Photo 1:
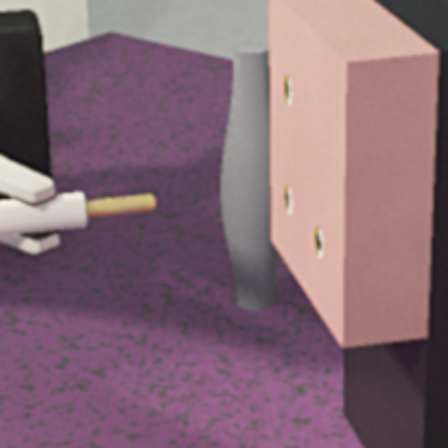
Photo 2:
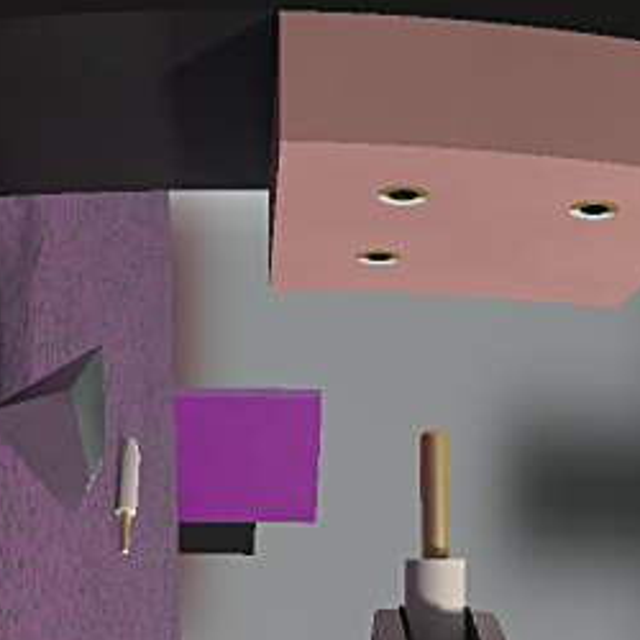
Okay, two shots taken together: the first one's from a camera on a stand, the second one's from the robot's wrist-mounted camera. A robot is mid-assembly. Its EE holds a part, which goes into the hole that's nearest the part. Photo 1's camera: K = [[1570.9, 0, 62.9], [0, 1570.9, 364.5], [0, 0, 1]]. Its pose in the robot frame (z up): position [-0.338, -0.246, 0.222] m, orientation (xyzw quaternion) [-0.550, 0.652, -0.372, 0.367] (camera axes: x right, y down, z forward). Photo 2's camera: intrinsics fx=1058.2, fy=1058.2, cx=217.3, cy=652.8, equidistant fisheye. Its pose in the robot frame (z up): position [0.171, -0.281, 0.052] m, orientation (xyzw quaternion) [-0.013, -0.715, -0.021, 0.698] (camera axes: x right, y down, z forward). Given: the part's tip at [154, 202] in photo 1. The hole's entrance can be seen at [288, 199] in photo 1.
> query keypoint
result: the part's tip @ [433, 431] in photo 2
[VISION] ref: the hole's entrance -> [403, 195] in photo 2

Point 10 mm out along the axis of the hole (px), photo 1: [249, 203]
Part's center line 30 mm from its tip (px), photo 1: [35, 215]
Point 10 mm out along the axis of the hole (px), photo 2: [405, 259]
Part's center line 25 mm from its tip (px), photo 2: [434, 610]
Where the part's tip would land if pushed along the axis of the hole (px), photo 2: [428, 201]
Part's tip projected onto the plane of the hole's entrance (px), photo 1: [289, 187]
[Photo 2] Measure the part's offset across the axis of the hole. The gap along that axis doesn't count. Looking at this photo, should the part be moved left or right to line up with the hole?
It should be moved left.
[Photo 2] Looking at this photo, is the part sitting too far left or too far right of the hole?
It's sitting too far right.
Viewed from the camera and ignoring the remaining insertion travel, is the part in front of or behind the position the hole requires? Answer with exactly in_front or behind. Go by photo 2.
behind
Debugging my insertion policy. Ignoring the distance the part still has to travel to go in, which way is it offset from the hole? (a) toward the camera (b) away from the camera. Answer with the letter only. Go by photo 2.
b
